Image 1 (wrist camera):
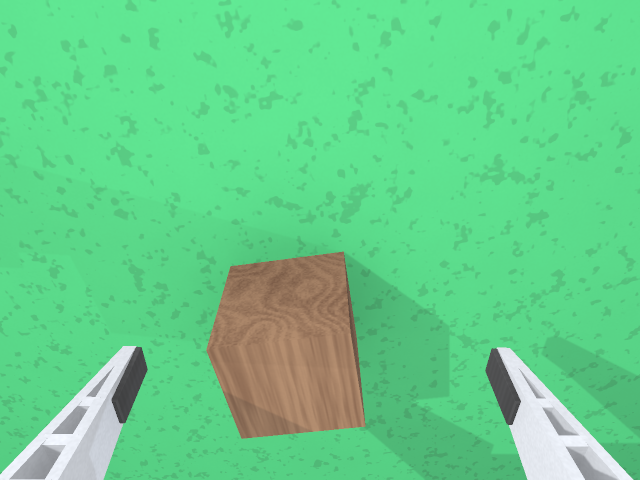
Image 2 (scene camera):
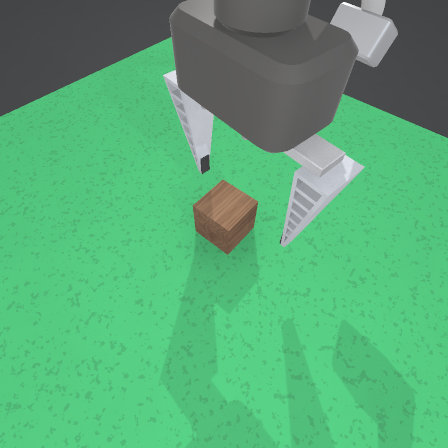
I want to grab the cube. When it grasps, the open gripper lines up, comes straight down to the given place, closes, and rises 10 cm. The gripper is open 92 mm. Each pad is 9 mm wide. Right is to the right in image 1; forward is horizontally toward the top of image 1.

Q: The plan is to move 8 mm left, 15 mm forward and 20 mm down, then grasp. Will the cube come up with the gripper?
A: No
